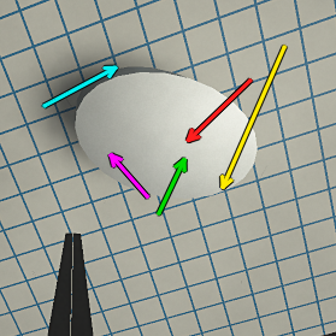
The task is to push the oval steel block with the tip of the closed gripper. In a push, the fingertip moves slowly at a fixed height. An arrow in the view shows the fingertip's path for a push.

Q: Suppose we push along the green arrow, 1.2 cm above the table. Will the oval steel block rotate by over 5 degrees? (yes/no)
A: yes

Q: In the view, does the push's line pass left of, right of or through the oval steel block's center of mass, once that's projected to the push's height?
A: Right of it

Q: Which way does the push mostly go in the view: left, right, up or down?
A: up
